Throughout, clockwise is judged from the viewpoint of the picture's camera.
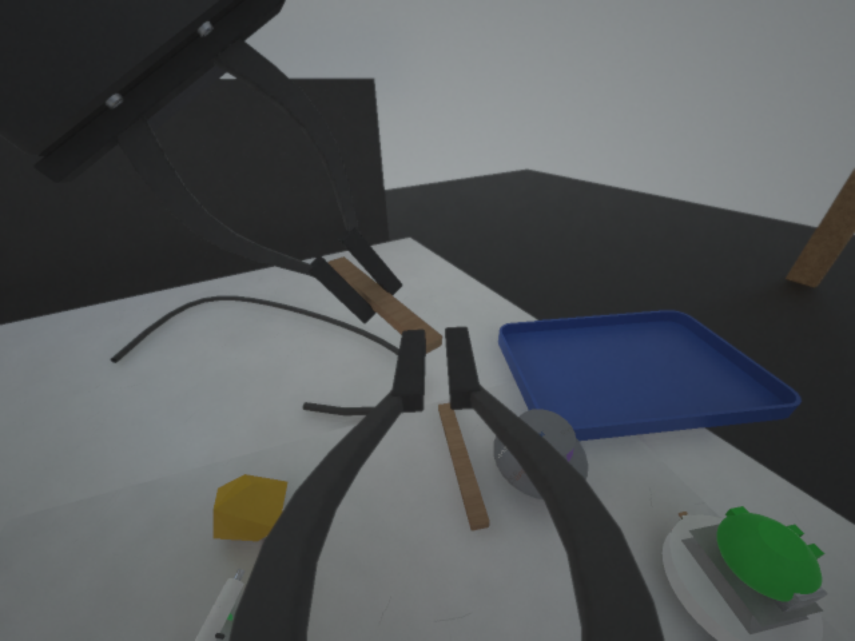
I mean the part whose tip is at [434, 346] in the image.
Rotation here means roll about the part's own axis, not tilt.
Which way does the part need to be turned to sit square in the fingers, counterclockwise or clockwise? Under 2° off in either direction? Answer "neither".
counterclockwise
